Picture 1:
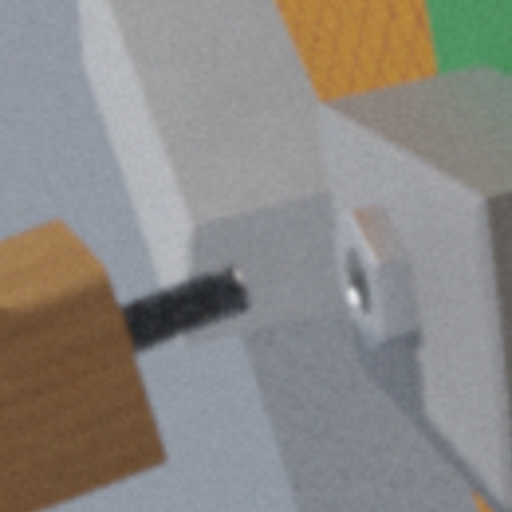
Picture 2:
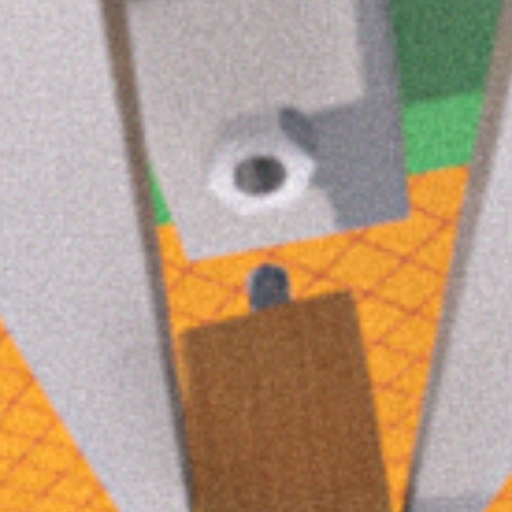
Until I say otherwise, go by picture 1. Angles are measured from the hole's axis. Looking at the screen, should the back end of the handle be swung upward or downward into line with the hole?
upward

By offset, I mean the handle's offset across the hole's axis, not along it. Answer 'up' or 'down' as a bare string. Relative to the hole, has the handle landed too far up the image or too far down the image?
up

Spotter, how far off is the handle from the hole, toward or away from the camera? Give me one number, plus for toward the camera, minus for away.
-6 mm

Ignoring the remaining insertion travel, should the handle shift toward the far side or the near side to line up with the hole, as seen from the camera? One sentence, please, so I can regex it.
It should shift toward the near side.
